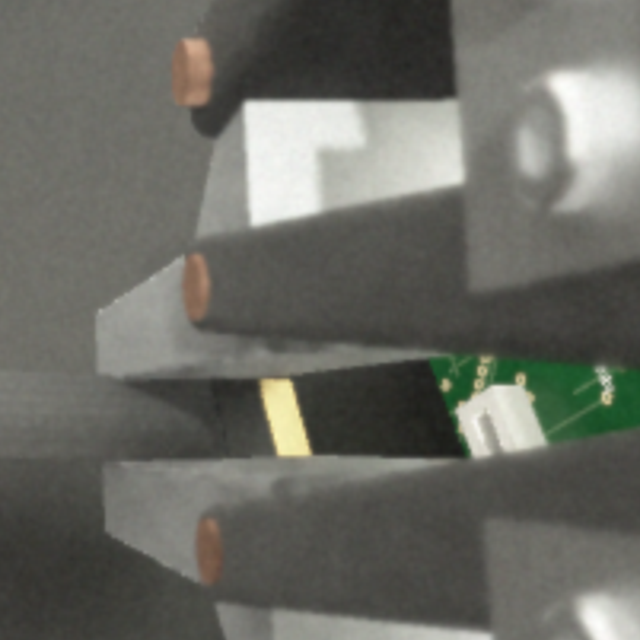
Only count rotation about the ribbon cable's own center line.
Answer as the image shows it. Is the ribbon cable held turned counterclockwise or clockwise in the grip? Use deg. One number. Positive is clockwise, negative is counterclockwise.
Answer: -23

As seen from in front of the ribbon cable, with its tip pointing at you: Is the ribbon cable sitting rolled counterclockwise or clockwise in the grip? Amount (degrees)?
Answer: Clockwise, 23 degrees

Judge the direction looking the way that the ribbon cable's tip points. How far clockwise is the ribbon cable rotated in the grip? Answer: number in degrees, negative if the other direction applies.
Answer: -23
